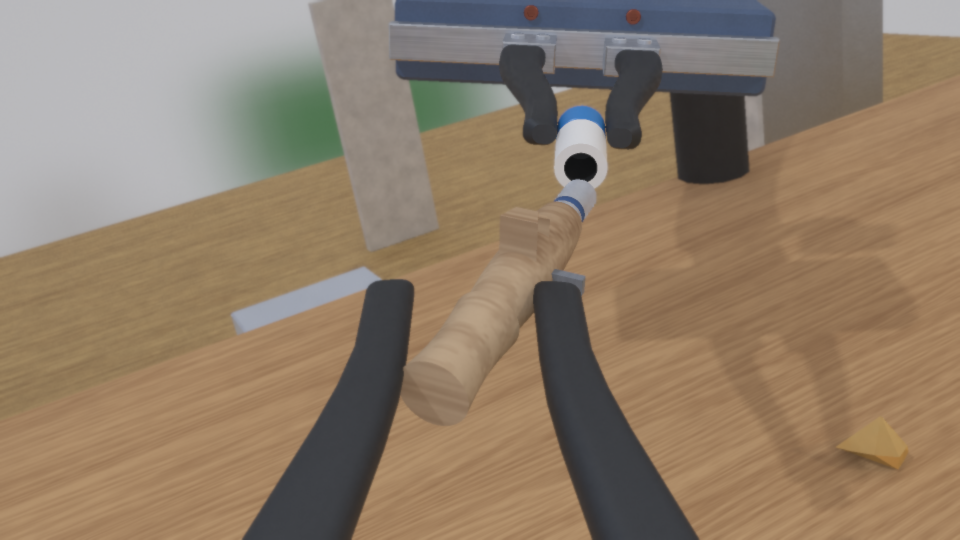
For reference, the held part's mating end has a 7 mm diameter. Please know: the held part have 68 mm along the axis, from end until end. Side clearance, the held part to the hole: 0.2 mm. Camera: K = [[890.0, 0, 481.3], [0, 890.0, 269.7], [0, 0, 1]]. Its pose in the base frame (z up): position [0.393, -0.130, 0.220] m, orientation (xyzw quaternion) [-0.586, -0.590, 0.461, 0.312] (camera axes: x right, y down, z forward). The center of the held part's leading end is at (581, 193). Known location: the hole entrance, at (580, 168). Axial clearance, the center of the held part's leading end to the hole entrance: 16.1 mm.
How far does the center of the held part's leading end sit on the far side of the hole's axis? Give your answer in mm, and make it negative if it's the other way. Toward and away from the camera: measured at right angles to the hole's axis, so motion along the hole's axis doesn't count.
-1.6
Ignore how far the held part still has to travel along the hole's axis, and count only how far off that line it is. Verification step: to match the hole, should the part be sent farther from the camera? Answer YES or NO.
YES
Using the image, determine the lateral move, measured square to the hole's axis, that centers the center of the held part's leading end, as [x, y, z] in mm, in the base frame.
[-0.2, -0.4, -1.6]
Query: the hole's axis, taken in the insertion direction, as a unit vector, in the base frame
[-0.99, 0.00, 0.13]
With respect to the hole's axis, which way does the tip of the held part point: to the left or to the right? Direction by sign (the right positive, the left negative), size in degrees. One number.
18
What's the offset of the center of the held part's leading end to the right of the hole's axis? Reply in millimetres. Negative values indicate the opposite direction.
0.1
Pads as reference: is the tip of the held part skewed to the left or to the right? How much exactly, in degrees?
24 deg right
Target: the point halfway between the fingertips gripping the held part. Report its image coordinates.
(473, 291)
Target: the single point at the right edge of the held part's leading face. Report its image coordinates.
(596, 195)
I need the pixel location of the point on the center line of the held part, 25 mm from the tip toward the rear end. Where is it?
(538, 251)
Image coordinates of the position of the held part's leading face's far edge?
(581, 207)
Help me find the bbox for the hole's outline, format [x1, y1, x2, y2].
[563, 152, 597, 183]
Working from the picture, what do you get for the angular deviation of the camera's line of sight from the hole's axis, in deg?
24
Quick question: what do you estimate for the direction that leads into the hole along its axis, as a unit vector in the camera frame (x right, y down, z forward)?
[0.10, -0.51, 0.85]
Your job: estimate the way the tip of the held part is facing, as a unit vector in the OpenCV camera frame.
[0.40, -0.49, 0.78]
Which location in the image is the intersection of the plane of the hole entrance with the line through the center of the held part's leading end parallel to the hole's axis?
(581, 161)
